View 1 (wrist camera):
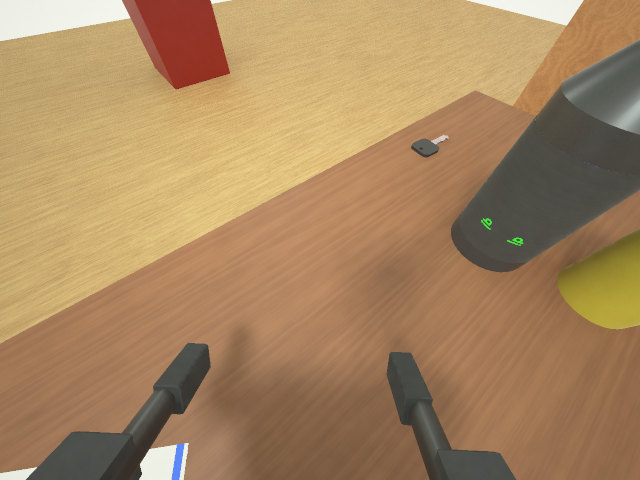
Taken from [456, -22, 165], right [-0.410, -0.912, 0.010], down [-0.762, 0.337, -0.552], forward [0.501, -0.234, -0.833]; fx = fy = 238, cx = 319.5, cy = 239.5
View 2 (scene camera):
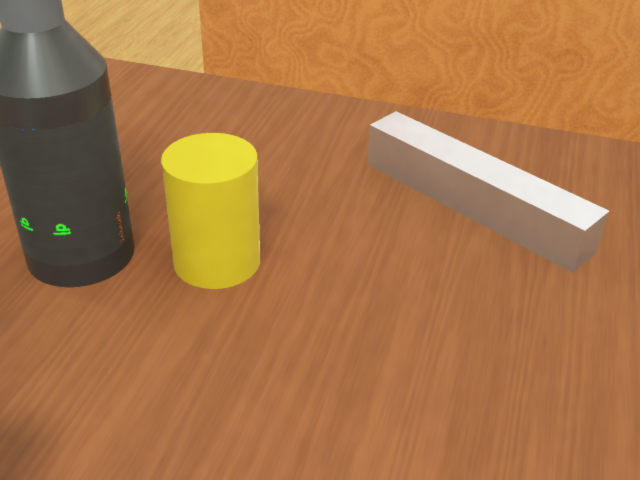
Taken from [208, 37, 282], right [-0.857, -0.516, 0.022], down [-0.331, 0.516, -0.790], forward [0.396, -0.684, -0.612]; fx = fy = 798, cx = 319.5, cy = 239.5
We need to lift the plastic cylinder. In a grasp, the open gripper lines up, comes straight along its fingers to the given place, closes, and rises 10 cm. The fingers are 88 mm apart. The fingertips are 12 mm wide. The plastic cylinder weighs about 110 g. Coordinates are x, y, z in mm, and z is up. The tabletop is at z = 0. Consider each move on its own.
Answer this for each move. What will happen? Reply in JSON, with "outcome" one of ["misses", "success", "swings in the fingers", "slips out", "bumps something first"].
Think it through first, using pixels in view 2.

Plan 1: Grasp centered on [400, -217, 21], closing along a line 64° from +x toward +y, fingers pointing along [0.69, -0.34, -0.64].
Open fingertips: [163, 294] and [315, 237]
Their height above the table: 21 mm
Way in: clear.
Between the pads: nothing. They close 7 mm short of it.
Answer: {"outcome": "misses"}

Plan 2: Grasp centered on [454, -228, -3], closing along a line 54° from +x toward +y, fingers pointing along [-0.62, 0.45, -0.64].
Open fingertips: [101, 271] and [252, 235]
Their height above the table: -3 mm
Way in: a finger hits the bottle at [60, 159].
Answer: {"outcome": "bumps something first"}
